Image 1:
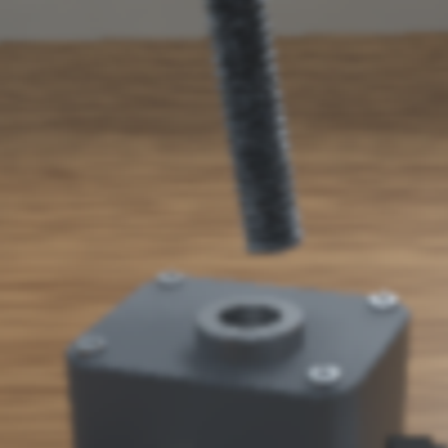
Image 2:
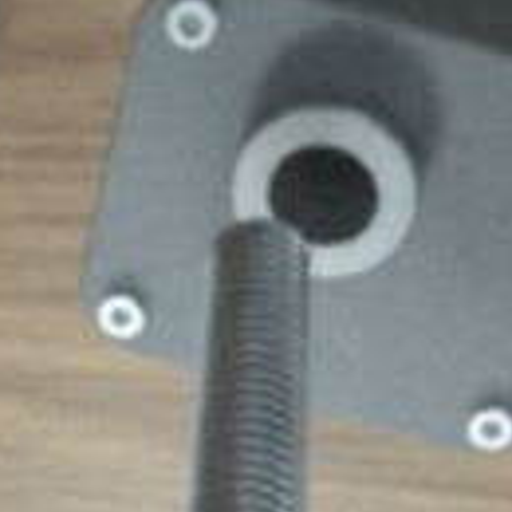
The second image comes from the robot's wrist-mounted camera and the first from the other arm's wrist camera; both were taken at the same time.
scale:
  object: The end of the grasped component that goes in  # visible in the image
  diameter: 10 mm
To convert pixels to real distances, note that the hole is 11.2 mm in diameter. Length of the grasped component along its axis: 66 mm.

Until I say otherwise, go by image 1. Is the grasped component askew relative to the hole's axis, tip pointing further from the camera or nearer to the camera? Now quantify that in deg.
1° nearer

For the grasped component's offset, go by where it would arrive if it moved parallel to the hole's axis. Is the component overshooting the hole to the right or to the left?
right
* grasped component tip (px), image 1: [274, 246]
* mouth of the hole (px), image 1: [249, 316]
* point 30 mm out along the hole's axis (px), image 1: [247, 133]
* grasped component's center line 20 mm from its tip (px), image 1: [254, 122]
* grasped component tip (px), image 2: [258, 260]
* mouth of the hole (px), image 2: [322, 196]
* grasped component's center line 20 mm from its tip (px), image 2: [252, 380]
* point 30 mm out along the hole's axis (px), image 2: [268, 365]
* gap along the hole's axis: 11.8 mm
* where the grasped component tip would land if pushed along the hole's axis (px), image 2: [280, 198]
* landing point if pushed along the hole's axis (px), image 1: [274, 315]

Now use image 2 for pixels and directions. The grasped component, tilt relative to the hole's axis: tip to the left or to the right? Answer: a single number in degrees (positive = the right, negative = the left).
-9

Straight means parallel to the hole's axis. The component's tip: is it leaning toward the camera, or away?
away

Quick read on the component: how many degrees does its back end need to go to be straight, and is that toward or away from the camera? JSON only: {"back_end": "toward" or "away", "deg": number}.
{"back_end": "away", "deg": 2}
